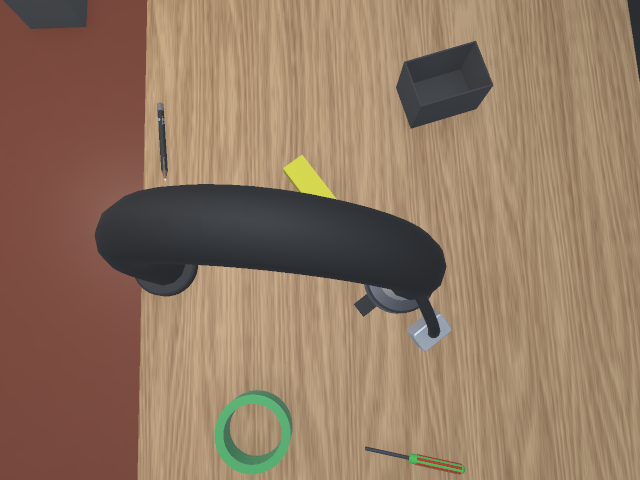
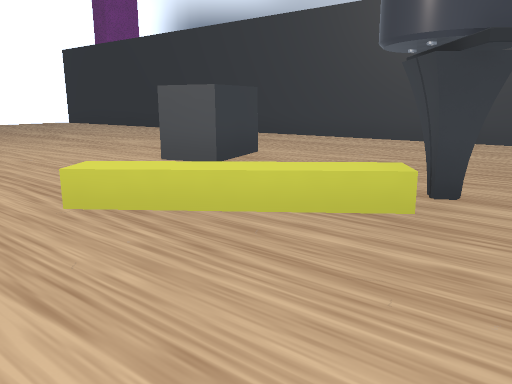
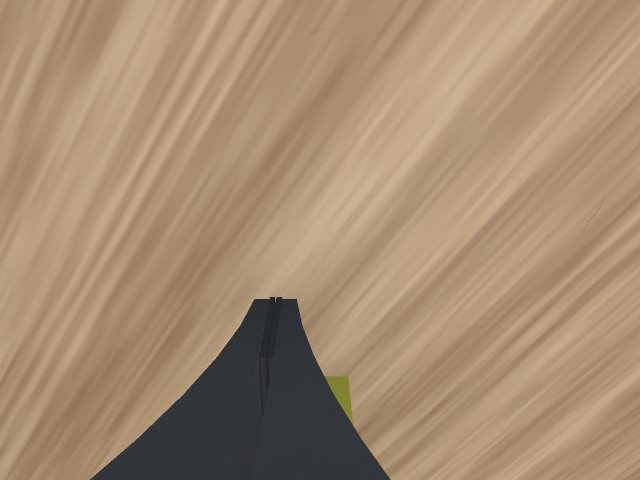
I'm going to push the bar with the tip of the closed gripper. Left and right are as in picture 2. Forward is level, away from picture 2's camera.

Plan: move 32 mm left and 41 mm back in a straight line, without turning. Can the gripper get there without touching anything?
No.
